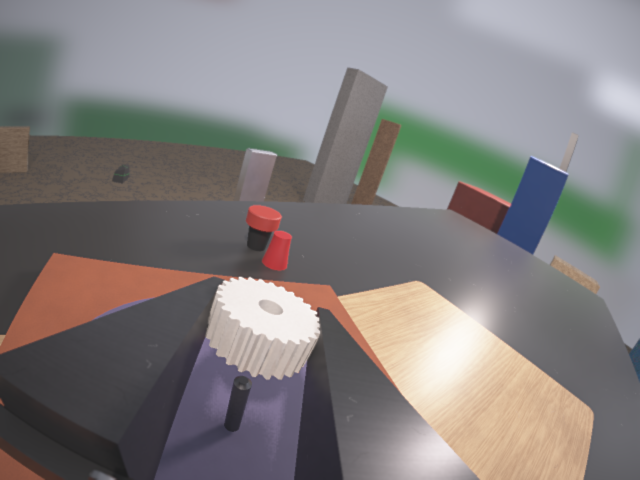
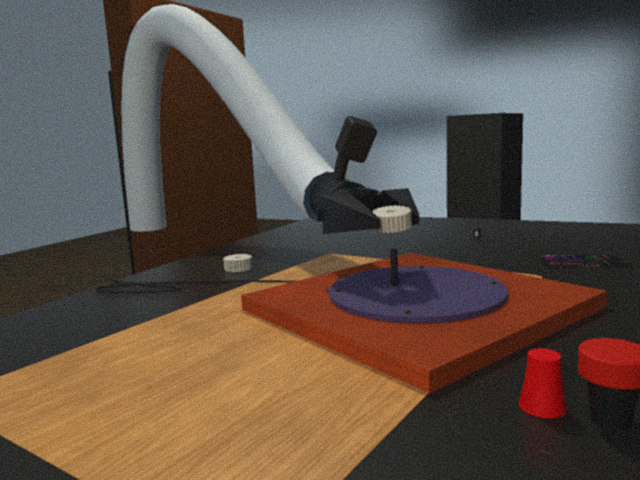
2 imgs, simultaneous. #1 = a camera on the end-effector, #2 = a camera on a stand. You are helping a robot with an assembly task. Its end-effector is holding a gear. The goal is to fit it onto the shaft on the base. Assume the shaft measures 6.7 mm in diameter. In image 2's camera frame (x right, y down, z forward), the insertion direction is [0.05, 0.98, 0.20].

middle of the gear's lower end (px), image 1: [256, 341]
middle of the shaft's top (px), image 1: [243, 380]
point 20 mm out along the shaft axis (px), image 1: [254, 340]
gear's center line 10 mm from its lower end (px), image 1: [266, 316]
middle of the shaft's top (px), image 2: [393, 248]
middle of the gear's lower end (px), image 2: [392, 226]
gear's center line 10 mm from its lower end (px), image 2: [391, 215]
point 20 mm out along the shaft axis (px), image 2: [393, 226]
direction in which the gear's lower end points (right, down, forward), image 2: [0.11, 0.94, 0.33]
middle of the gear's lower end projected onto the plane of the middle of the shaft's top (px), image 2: [392, 248]
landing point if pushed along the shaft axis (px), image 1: [245, 380]
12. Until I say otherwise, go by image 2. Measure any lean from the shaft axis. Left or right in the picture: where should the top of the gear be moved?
Right
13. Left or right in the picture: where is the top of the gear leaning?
Left
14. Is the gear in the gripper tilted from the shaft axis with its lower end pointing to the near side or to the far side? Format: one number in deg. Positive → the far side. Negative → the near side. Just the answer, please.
8
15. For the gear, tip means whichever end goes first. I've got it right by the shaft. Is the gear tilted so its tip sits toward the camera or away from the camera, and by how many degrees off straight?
Tip away from the camera, 8°
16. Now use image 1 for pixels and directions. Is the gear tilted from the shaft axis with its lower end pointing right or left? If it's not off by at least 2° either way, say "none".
left
